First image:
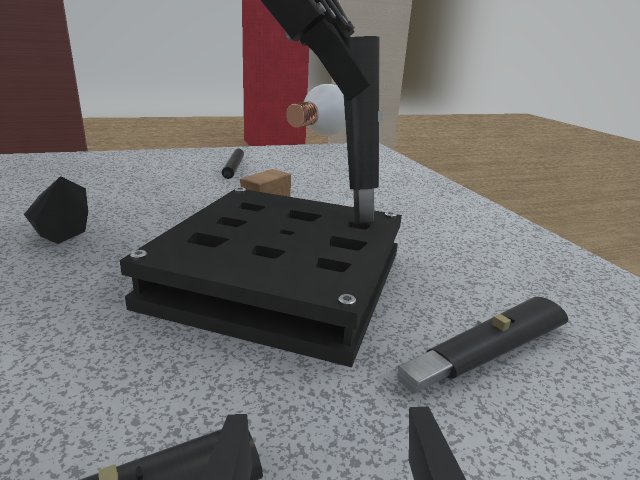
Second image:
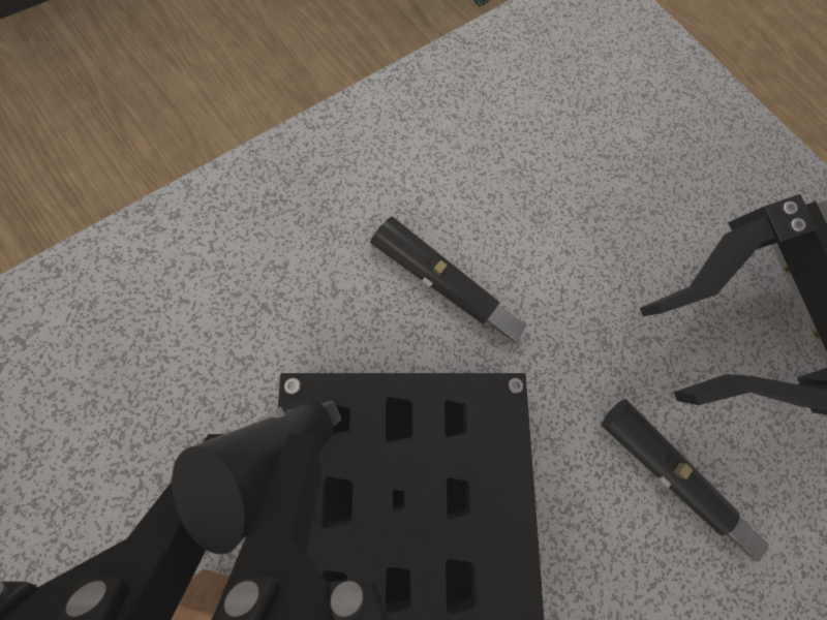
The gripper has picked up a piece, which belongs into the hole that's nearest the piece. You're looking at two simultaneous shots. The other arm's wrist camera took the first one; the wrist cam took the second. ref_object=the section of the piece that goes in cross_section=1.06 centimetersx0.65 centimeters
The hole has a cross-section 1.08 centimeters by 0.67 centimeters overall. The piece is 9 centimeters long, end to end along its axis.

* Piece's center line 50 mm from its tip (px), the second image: [287, 443]
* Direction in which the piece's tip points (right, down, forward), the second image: [0.00, 0.10, 1.00]
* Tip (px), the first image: [365, 221]
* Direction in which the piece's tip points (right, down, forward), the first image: [0.06, 0.96, 0.28]
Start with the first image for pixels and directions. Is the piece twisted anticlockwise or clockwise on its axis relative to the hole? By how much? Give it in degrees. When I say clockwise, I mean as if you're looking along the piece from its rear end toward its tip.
Anticlockwise, 26°
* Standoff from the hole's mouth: 1.5 mm
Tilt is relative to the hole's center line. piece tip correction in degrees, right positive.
-7
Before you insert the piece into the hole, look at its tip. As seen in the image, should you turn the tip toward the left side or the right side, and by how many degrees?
The left side, 7 degrees
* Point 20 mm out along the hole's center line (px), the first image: [361, 189]
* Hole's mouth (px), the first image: [358, 225]
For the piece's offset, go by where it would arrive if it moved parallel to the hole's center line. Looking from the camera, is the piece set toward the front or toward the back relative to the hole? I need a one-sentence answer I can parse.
It is set toward the back.
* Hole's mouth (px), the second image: [341, 419]
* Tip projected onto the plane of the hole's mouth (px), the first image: [365, 223]
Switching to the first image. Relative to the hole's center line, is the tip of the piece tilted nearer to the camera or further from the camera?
Nearer
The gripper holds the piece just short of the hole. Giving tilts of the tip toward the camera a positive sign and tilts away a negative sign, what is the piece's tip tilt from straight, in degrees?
+8°
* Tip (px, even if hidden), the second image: [330, 413]
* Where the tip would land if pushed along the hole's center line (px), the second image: [331, 413]
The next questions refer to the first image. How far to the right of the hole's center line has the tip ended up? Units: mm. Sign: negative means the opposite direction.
3.4
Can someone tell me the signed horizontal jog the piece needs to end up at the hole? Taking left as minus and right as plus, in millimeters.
-3.4 mm
